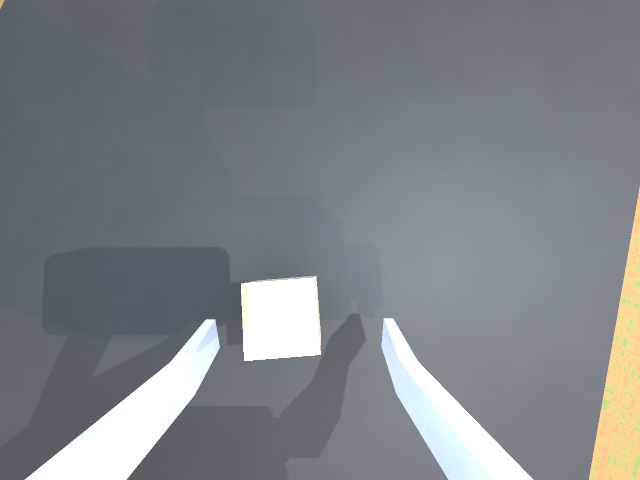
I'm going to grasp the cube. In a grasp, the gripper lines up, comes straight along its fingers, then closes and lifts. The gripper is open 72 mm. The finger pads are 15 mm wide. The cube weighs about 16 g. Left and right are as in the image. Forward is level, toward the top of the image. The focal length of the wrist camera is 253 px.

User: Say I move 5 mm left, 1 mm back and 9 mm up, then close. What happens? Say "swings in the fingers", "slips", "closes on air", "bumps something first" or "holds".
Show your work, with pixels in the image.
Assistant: Open fingertips: (195, 341) and (374, 340)
Their height above the table: 28 mm
Way in: clear.
The fingers overlap it by 5 mm from their tips.
Width at the pads: 30 mm
Once gripped, the pads press on it about 5° from head-on.
Weight: about 16 g
Center of mass: (285, 312)
The pads can hold that.
Answer: holds
